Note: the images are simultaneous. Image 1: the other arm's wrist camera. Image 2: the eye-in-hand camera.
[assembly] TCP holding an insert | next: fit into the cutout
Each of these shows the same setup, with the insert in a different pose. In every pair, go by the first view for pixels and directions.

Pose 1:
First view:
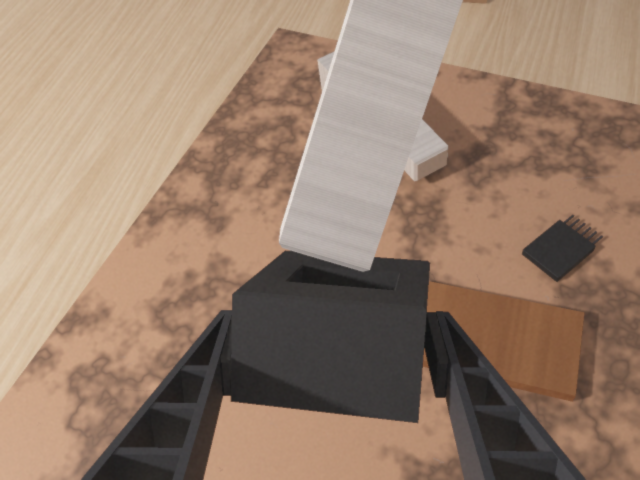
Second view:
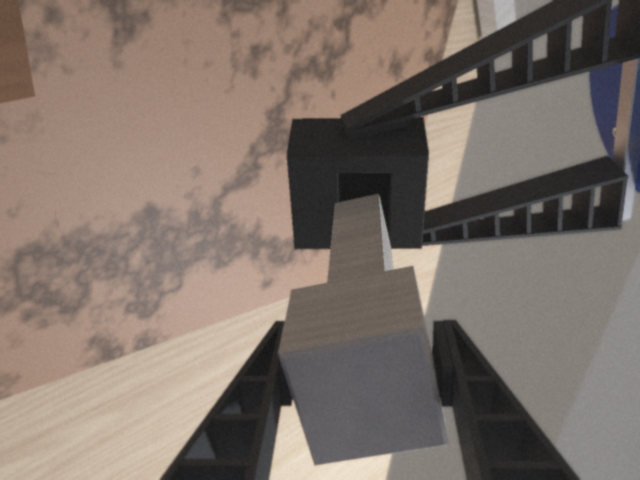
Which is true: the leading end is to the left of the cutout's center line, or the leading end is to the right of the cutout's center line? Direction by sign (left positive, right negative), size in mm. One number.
5.6

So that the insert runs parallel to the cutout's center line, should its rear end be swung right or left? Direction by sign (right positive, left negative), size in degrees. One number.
-15

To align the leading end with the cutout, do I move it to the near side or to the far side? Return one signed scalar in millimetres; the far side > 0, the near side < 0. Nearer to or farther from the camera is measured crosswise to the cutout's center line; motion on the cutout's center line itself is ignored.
-1.1
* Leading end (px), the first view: (321, 252)
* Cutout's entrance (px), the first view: (345, 276)
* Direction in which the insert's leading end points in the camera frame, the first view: [-0.30, 0.93, 0.23]
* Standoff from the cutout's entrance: 5.1 mm

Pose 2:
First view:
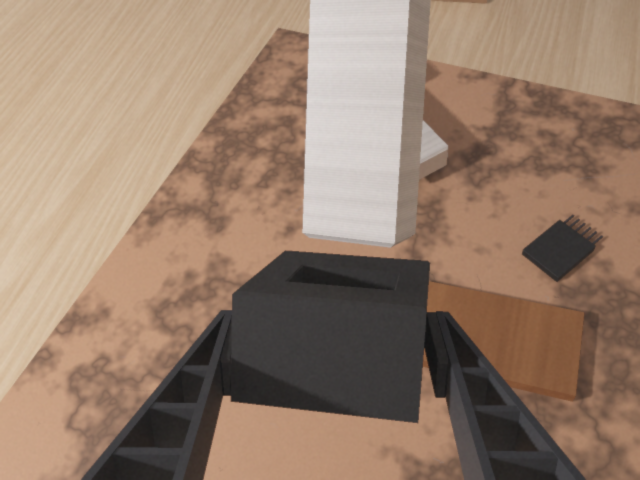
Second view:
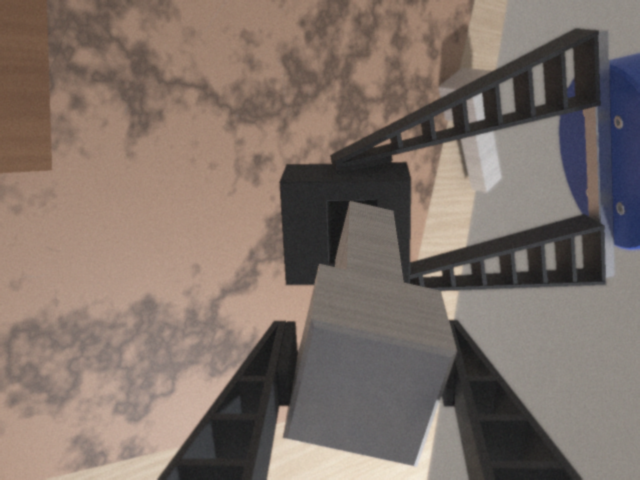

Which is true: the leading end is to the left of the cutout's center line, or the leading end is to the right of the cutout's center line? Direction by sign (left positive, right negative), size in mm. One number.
-2.8

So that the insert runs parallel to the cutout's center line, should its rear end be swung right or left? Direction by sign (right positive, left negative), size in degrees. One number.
0

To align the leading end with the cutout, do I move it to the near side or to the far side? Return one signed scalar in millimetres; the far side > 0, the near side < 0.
4.4
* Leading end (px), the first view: (359, 238)
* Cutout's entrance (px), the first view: (345, 276)
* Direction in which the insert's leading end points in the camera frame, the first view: [-0.04, 0.98, 0.19]
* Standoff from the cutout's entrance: 9.8 mm

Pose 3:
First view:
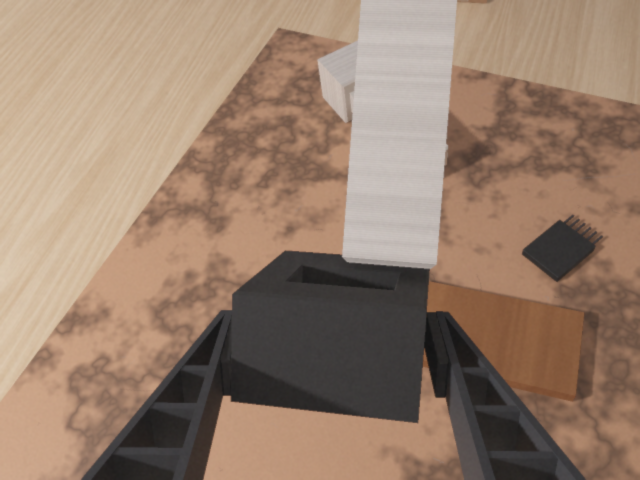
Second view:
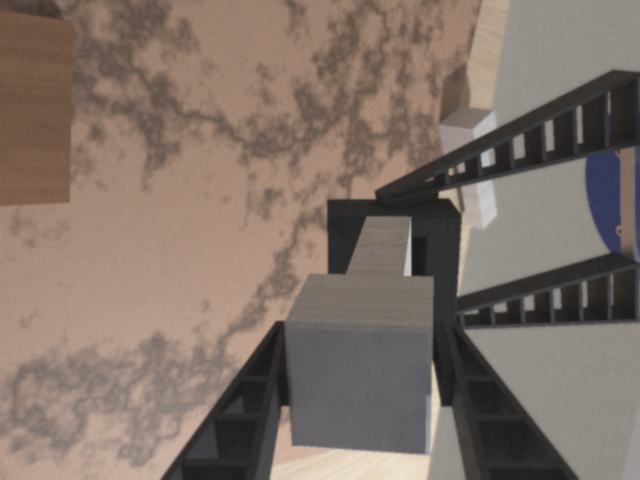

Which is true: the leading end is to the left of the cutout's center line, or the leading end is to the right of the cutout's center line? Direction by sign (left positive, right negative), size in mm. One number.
-10.1

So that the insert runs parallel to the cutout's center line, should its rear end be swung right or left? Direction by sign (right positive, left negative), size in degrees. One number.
-1

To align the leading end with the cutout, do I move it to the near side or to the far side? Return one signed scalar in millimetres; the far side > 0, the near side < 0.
-3.3
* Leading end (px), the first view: (389, 264)
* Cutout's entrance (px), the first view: (345, 276)
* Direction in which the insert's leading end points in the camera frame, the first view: [-0.07, 1.00, 0.03]
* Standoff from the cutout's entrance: 2.7 mm

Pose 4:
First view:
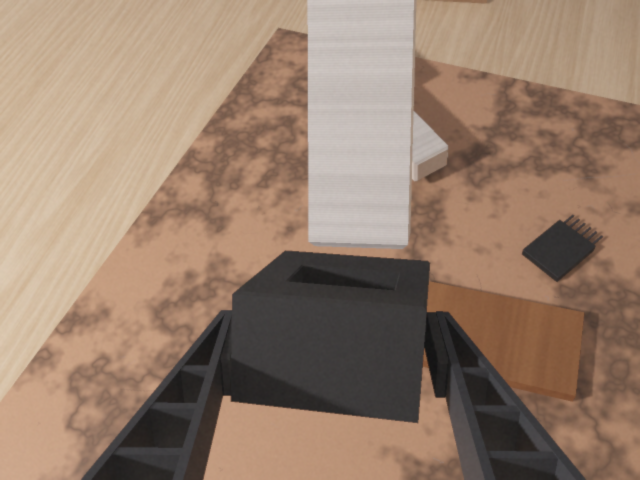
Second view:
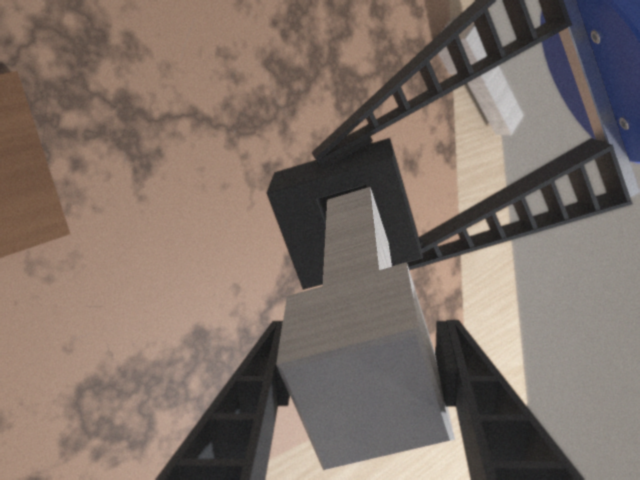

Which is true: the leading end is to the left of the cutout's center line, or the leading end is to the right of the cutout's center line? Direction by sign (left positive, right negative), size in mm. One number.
-3.2

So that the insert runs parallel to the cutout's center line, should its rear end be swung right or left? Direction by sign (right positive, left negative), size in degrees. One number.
2

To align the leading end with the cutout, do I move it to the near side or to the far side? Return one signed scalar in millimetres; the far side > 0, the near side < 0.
4.0
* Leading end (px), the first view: (361, 242)
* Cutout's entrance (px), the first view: (345, 276)
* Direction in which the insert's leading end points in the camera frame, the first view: [0.00, 0.98, 0.20]
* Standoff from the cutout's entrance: 8.9 mm

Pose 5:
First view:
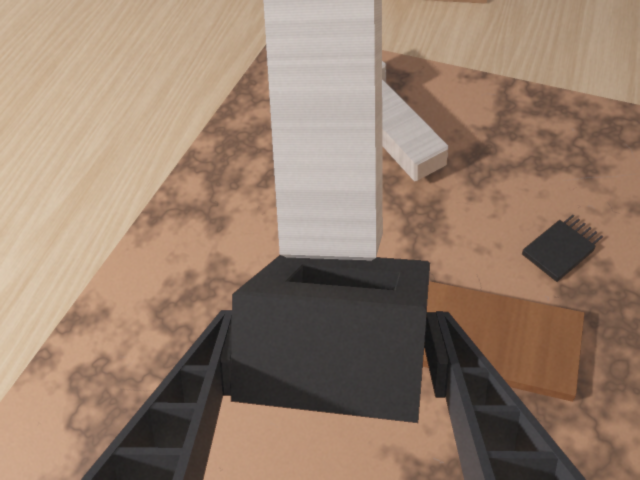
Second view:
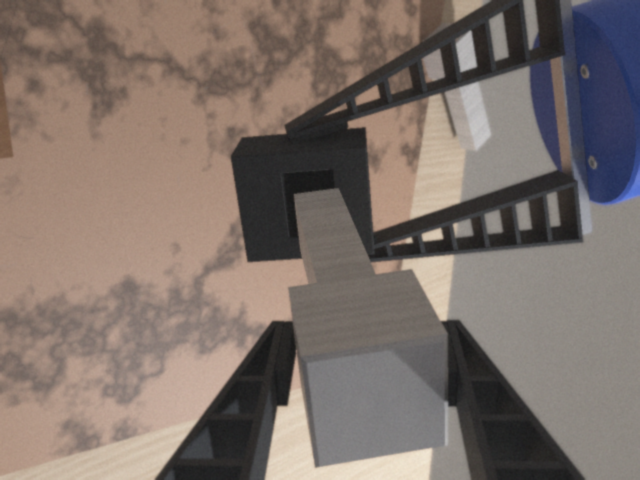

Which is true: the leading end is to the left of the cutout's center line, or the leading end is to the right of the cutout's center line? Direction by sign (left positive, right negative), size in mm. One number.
3.1

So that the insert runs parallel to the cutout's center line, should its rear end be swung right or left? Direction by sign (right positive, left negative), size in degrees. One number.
4

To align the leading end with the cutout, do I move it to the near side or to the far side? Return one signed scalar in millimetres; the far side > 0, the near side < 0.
2.5
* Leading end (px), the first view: (333, 248)
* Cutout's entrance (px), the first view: (345, 276)
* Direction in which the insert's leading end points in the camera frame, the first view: [0.04, 0.93, 0.35]
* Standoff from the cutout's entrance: 6.9 mm

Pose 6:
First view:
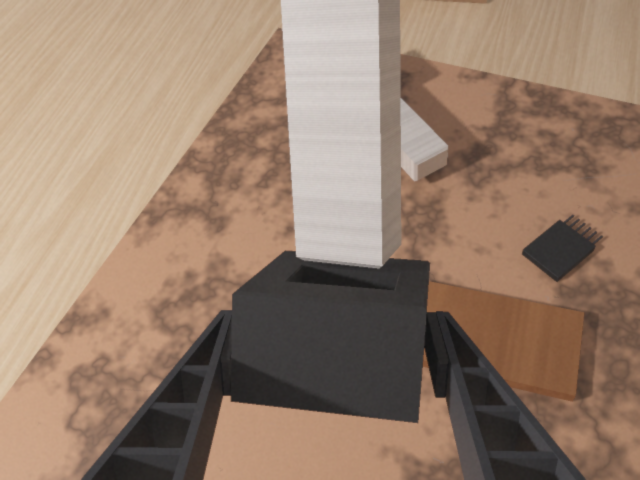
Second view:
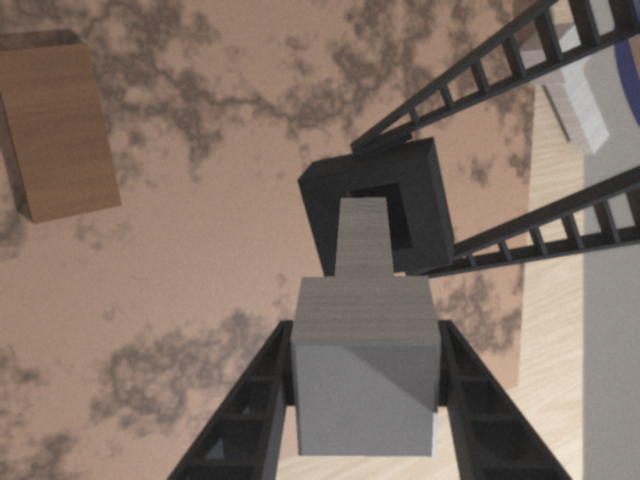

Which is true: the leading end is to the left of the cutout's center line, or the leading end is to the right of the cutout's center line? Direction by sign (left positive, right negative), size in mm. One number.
-0.8

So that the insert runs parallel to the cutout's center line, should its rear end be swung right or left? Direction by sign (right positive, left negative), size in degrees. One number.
4

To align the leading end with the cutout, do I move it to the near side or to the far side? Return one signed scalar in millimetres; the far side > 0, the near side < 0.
-5.1
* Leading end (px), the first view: (349, 255)
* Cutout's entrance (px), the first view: (345, 276)
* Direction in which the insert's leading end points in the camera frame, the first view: [0.04, 0.94, 0.33]
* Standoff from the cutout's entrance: 4.0 mm
